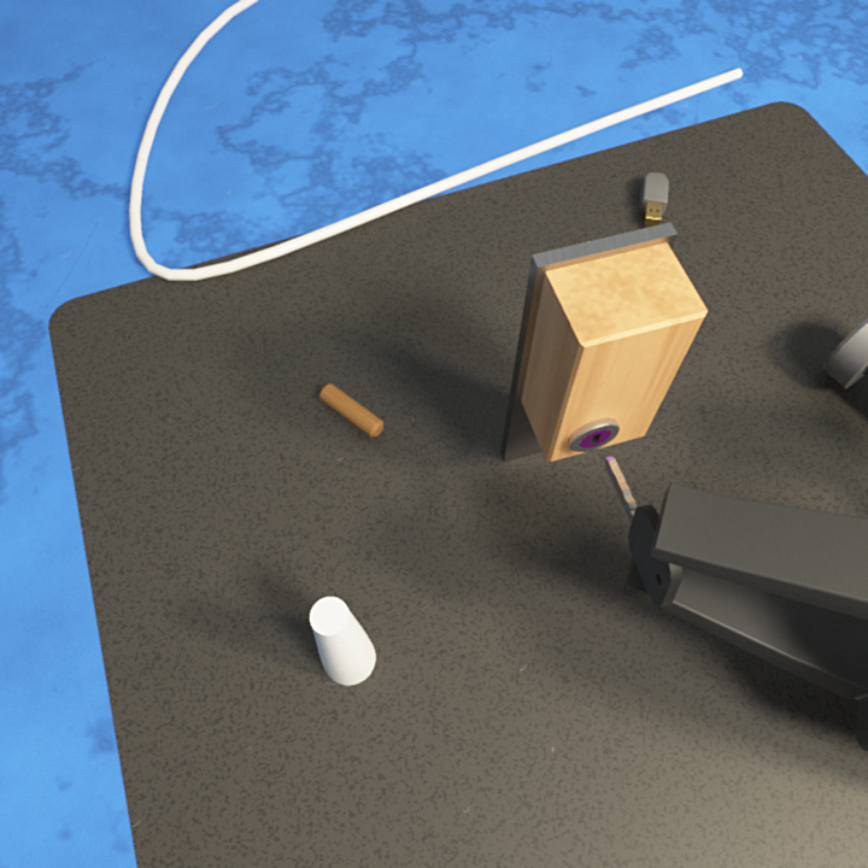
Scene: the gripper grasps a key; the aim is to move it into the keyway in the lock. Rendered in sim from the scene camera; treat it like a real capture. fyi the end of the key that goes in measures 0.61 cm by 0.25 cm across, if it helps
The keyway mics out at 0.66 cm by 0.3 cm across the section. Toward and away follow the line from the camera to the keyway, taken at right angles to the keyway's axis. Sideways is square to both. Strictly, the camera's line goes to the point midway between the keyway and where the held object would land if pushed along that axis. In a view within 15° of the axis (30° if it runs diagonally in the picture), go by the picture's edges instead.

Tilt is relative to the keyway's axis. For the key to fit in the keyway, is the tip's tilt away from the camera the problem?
Yes
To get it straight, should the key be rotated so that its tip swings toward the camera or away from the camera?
Toward the camera
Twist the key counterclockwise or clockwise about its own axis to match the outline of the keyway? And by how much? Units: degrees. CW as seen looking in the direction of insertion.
Unclear from this view: somewhere between 21° clockwise and 11° counterclockwise. A closer look or another angle would help.
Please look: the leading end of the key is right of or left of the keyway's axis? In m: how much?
0.0012 m right
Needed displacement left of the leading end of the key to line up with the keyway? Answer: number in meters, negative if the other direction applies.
0.0012
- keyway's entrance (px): x=595, y=439
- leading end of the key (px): x=608, y=458
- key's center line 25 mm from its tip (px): x=635, y=517
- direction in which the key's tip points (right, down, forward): [-0.21, -0.75, 0.63]
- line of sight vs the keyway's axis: 67°
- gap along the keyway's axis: 0.0090 m
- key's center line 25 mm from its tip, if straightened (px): x=637, y=523
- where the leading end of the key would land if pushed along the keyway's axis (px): x=598, y=436
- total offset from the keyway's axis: 0.0015 m
